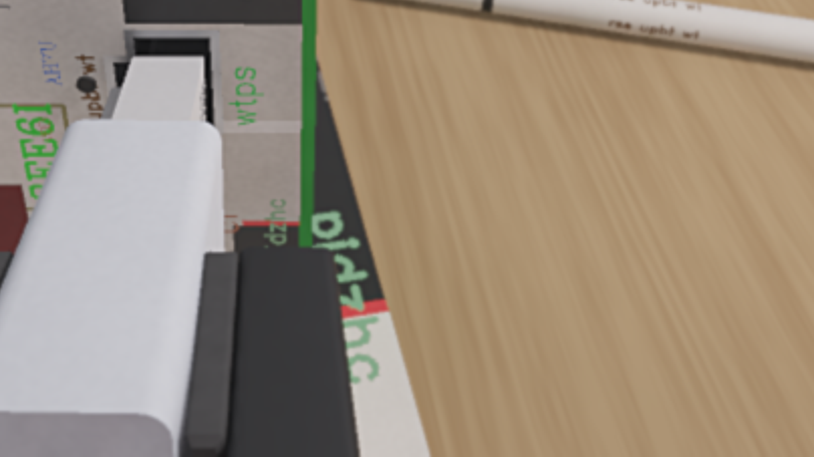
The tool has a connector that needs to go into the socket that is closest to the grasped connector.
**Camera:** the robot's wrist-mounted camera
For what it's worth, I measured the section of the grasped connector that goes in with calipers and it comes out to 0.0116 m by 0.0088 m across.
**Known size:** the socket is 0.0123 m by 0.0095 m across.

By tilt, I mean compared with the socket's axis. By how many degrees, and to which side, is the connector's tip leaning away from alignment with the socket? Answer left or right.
3 degrees, right

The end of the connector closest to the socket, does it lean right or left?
It leans right.

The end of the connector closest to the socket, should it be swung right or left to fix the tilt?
It should be swung left.

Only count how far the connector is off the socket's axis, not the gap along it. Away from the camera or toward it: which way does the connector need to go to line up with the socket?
toward

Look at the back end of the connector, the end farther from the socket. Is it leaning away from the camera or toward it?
Toward it
